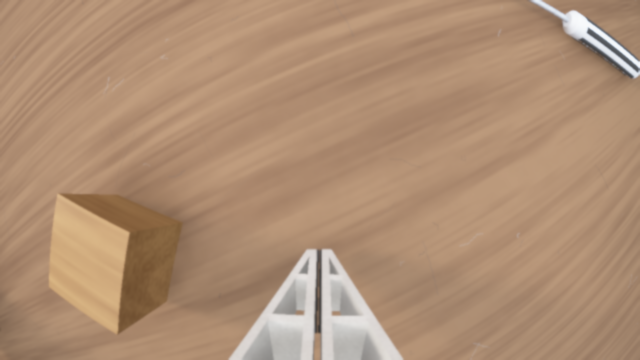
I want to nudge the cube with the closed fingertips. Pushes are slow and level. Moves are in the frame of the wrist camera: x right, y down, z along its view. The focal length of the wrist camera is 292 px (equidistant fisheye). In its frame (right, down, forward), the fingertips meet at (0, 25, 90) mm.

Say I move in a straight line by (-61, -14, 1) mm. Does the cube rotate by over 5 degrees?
Yes.
